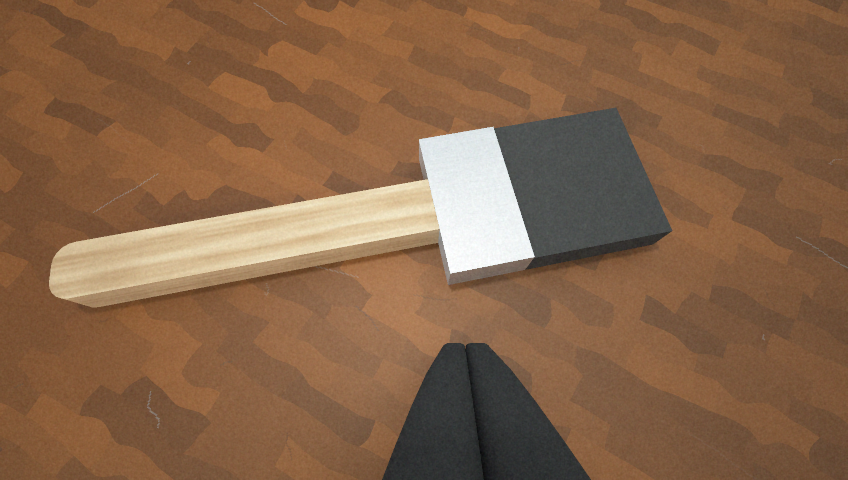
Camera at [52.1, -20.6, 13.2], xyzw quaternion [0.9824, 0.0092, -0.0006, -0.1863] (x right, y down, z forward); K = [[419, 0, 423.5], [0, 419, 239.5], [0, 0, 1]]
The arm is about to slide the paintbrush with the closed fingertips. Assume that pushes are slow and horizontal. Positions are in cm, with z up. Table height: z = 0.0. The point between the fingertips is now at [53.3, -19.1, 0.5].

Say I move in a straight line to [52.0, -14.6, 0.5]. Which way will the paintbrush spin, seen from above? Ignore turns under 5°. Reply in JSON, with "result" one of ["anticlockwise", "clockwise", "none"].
{"result": "none"}

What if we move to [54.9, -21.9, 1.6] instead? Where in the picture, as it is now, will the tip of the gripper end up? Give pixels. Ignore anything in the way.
[535, 463]

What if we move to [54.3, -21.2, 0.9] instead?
[503, 431]
